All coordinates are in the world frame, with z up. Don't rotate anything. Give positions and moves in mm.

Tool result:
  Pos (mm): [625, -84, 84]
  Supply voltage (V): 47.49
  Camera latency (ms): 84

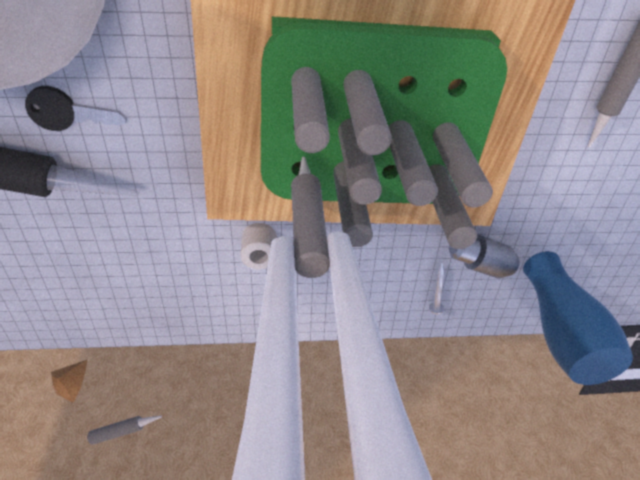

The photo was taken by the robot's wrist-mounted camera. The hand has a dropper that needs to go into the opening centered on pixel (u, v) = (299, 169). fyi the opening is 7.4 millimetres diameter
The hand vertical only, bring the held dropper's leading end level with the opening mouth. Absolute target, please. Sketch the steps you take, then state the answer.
Now at [625, -84, 84]
Move by [0, 0, -10]
x: 625 + 0 = 625
y: -84 + 0 = -84
z: 84 - 10 = 74
=> [625, -84, 74]
